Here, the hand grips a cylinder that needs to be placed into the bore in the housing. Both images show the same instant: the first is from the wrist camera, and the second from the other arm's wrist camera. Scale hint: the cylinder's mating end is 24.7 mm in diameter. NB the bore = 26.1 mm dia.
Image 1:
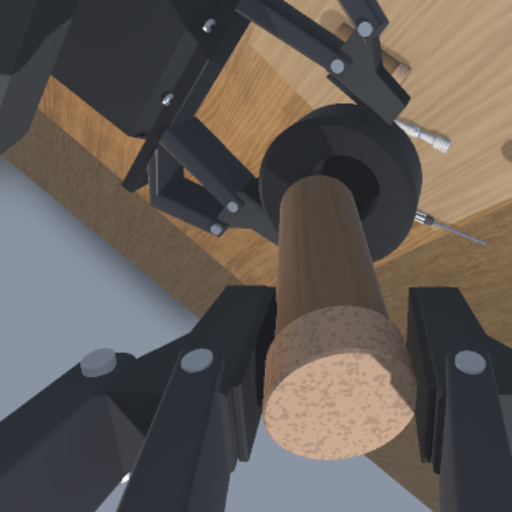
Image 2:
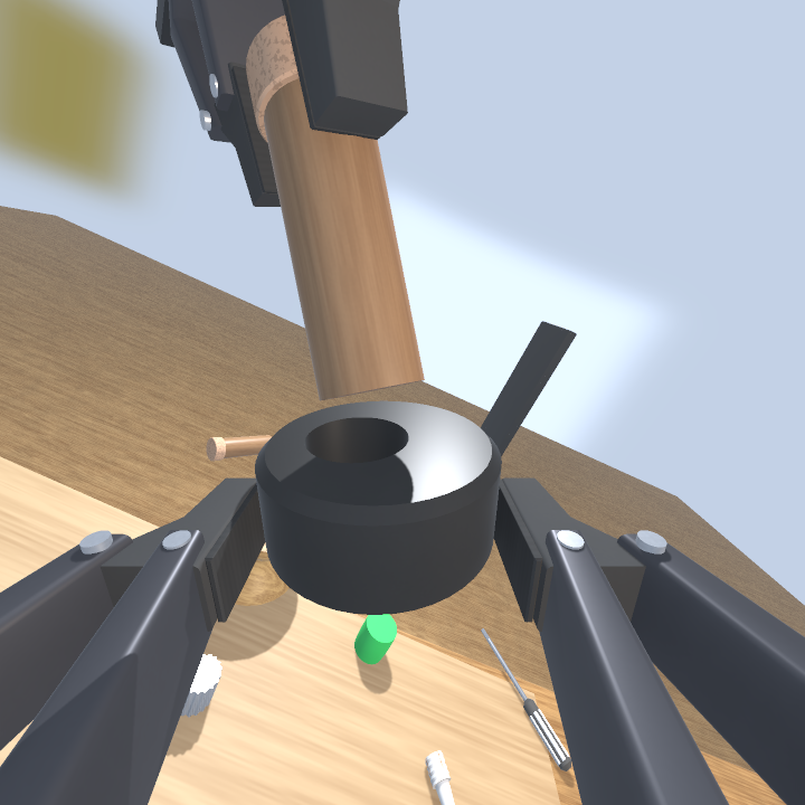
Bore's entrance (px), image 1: (343, 190)
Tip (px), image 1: (318, 209)
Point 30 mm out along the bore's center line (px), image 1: (317, 231)
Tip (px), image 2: (372, 390)
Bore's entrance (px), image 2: (357, 437)
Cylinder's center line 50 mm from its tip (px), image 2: (330, 178)
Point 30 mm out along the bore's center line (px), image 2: (352, 317)
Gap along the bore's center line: 13.6 mm
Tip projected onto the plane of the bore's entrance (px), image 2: (374, 442)
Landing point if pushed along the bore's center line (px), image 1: (329, 192)
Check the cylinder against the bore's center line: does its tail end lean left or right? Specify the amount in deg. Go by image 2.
Left, 9 deg
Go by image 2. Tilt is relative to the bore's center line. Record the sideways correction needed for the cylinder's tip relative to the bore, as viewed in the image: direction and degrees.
Left, 9°
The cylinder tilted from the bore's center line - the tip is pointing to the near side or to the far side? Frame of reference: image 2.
Near side
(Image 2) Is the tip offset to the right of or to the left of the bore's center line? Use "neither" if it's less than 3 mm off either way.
Right
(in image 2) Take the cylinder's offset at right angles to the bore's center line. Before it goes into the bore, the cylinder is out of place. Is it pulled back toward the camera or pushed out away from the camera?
Pulled back
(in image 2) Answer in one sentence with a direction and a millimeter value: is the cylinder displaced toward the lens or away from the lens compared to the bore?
It is displaced 3.6 mm toward the lens.
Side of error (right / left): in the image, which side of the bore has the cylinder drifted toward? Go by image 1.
Left
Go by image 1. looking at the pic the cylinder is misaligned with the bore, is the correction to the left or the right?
to the right
